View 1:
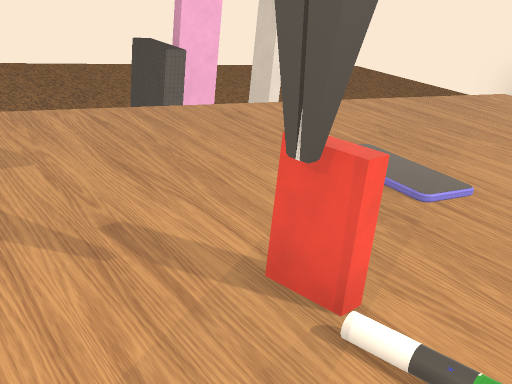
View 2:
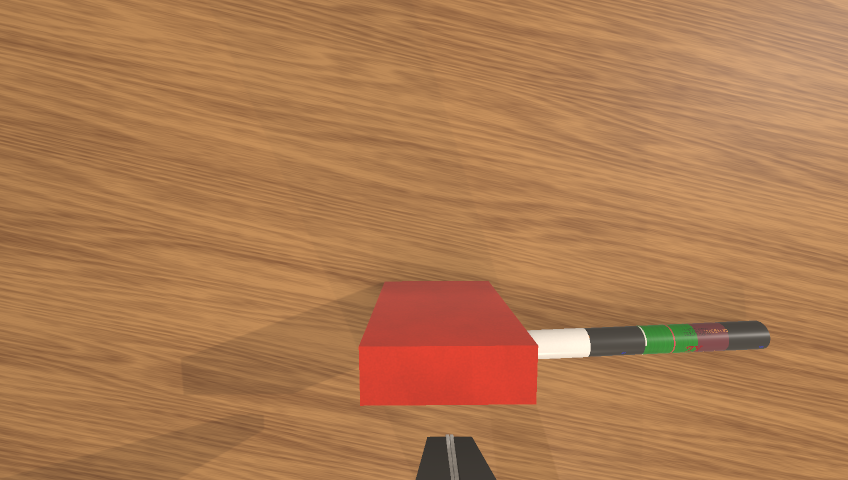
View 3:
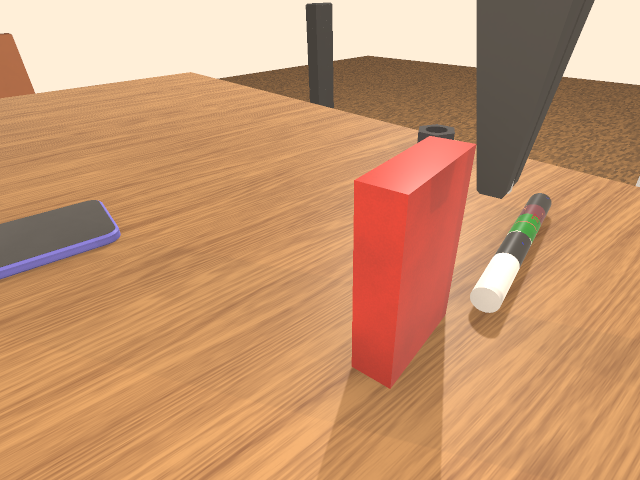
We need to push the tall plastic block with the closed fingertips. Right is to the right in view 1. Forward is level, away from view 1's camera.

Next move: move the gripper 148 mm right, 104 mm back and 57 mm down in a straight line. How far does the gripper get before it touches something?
All the way
